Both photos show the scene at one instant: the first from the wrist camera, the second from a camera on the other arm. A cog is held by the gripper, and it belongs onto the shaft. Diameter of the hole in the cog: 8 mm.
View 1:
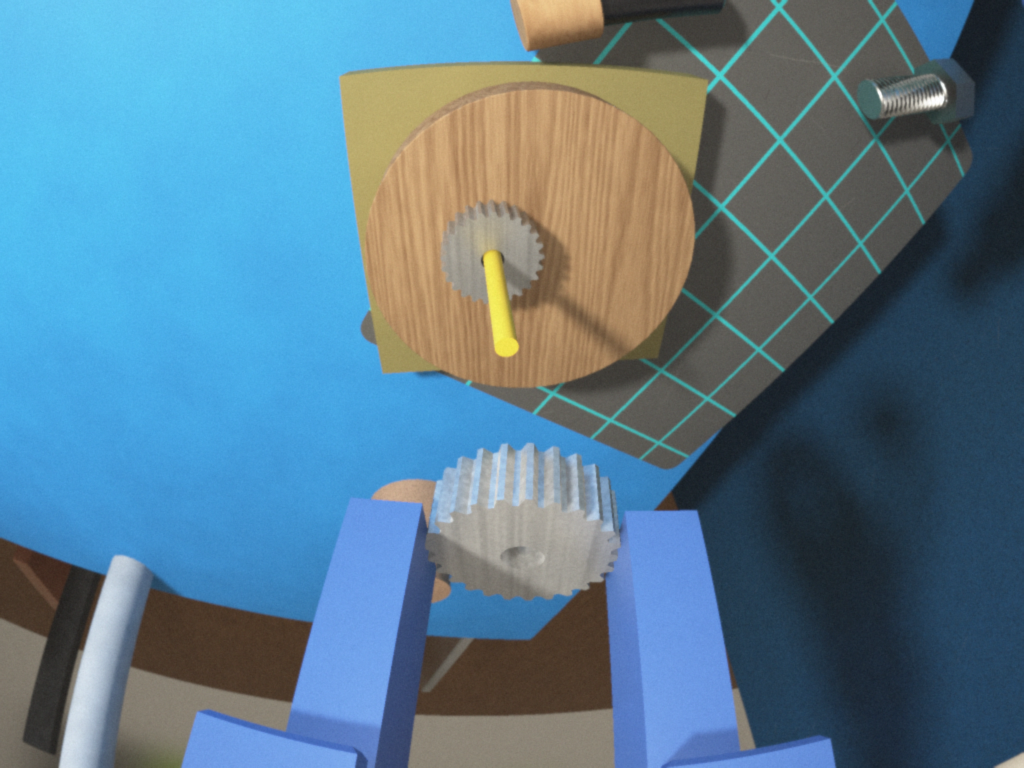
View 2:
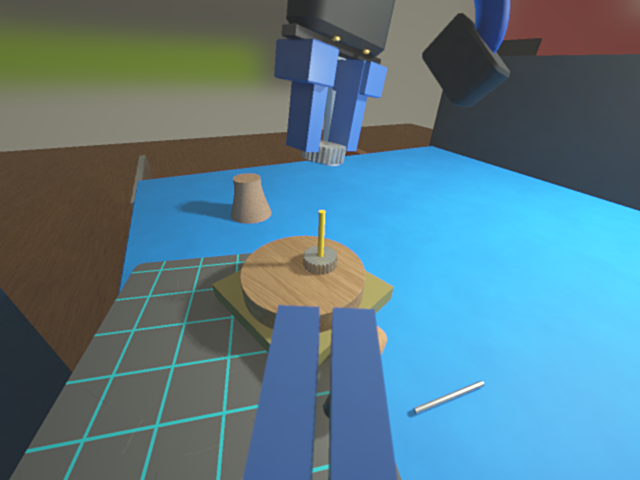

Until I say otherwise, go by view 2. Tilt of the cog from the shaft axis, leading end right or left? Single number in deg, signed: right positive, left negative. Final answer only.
-7
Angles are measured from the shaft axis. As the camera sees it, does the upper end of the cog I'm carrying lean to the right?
Yes
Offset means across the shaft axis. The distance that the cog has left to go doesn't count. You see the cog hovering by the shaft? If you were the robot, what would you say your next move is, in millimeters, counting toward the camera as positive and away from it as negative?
+2.6 mm
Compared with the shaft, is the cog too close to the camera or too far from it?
Too far
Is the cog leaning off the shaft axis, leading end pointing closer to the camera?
Yes
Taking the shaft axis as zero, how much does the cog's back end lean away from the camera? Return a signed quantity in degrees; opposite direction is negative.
+5
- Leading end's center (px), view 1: (524, 505)
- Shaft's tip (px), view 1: (506, 347)
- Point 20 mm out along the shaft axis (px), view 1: (515, 399)
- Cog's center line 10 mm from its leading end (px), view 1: (522, 548)
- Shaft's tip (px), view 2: (321, 211)
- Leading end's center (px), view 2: (322, 158)
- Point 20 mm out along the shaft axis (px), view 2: (322, 191)
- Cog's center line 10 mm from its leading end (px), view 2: (324, 146)
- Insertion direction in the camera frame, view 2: [-0.03, 0.84, 0.55]
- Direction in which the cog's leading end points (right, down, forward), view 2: [-0.15, 0.87, 0.46]
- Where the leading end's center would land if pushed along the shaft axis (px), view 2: (320, 210)
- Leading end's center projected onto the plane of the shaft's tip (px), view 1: (502, 355)
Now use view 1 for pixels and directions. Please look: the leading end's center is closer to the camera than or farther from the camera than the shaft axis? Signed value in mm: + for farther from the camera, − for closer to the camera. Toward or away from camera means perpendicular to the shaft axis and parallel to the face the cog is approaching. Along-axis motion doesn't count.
+2.5
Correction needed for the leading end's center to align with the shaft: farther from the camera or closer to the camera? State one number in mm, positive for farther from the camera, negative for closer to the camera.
-2.5
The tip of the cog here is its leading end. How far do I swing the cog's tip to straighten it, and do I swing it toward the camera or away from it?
3°, toward the camera
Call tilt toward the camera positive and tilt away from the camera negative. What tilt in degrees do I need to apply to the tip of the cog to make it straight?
+3°
